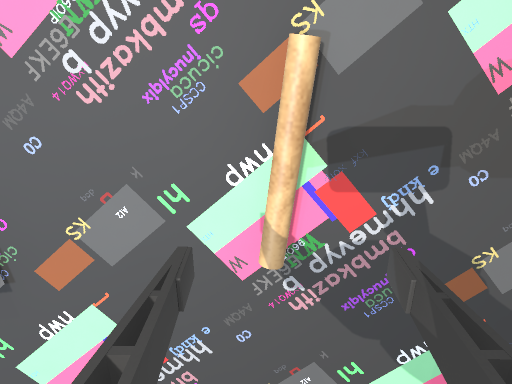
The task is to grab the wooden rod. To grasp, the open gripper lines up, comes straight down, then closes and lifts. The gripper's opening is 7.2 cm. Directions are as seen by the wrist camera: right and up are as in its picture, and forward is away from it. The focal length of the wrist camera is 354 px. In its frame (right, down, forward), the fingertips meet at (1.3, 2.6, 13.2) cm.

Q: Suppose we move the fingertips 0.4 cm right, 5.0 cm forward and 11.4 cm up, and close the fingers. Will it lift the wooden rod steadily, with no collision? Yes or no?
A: No

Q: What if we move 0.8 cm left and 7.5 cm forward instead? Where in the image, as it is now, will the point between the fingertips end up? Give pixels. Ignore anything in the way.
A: (263, 236)

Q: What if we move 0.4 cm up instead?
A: (290, 250)

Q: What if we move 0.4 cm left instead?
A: (280, 262)

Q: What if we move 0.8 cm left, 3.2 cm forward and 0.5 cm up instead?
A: (267, 238)

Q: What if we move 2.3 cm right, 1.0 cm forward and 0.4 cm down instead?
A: (344, 267)

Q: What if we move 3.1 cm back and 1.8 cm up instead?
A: (300, 220)

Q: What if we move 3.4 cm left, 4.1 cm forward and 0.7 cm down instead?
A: (213, 260)
